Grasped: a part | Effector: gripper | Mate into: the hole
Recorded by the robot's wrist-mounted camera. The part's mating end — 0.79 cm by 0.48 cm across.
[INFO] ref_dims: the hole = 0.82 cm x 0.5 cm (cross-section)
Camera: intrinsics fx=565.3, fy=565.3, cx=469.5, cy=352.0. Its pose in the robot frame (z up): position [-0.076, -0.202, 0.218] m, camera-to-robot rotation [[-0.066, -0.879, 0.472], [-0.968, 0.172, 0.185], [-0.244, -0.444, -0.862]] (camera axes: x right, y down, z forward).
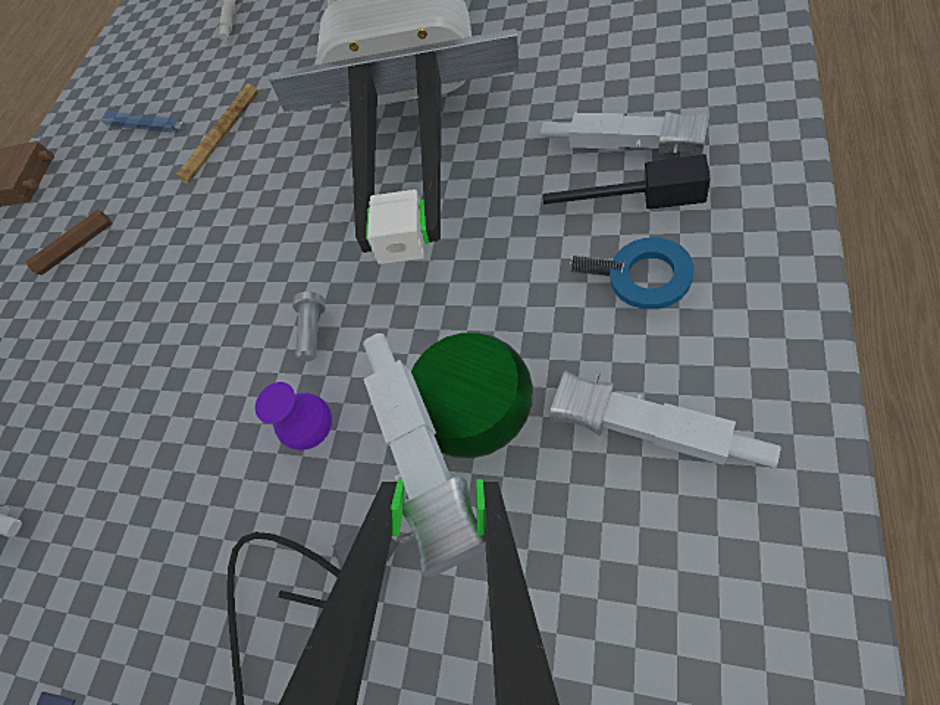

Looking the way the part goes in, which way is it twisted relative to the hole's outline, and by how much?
Counterclockwise, 10°
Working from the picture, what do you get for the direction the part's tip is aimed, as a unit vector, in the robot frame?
[0.95, 0.33, 0.00]
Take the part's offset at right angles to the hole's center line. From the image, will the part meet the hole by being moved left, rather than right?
No
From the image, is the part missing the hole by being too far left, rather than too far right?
Yes
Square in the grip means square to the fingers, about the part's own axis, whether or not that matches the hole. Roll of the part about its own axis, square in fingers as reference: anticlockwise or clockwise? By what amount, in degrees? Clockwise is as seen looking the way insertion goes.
18° anticlockwise
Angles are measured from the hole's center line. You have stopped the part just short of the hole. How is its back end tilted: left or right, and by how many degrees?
Right, 19°
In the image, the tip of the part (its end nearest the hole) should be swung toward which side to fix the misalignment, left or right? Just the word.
right
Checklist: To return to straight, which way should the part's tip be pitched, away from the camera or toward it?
The tip should be pitched 4° toward the camera.
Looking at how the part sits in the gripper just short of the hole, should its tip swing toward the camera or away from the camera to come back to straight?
Its tip should swing 4° toward the camera.
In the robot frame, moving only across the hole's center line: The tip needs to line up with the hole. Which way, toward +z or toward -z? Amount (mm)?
5.5 mm -z
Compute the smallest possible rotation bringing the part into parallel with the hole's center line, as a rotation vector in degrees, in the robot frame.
[-1, 4, -19]
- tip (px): (373, 339)
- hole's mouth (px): (396, 248)
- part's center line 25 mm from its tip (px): (396, 399)
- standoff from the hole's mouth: 45.2 mm
